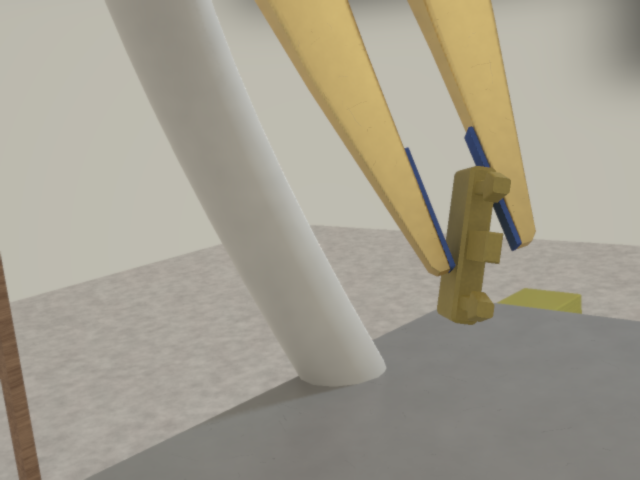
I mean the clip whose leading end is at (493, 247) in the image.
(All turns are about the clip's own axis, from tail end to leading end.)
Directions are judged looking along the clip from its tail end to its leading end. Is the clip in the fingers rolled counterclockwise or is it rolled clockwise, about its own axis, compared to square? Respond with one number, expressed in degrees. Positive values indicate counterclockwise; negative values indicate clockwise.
25.9
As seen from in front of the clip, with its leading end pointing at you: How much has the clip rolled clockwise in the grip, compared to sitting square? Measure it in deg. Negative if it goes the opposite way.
25.9
